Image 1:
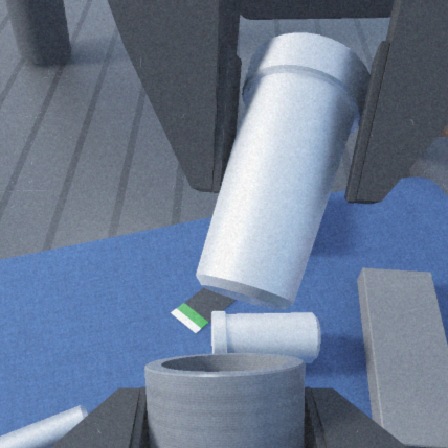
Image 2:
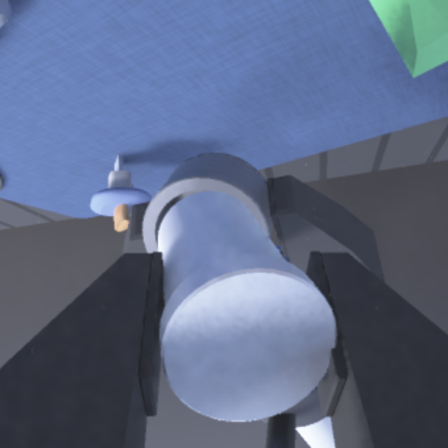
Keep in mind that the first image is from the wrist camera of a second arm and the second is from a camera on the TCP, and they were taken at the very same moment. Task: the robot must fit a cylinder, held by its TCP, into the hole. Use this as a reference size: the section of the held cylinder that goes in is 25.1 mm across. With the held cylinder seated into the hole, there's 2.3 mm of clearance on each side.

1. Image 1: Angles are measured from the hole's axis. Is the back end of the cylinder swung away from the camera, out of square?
Yes

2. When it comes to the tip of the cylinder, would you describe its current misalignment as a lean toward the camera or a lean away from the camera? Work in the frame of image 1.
Toward

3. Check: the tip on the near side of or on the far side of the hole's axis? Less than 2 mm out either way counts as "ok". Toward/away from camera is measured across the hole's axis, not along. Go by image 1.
Far side

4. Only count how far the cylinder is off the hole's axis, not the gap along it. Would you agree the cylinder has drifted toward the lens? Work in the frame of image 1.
No

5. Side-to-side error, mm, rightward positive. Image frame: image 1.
4.8 mm

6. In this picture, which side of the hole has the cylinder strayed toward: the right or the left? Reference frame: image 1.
It has strayed toward the right.
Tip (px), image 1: x=242, y=298
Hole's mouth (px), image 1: x=223, y=361
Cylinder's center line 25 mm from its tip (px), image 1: x=273, y=195
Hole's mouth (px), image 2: x=204, y=238
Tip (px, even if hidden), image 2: x=207, y=237
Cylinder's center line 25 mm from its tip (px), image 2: x=223, y=279
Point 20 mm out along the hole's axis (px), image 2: x=190, y=273
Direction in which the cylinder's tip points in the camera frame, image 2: [-0.13, -0.36, 0.92]
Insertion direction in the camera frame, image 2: [0.18, -0.45, 0.87]
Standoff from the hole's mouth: 14.9 mm
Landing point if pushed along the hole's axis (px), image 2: x=216, y=213
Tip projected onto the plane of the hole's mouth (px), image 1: x=243, y=357

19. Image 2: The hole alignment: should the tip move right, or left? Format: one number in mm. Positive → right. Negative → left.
-0.5
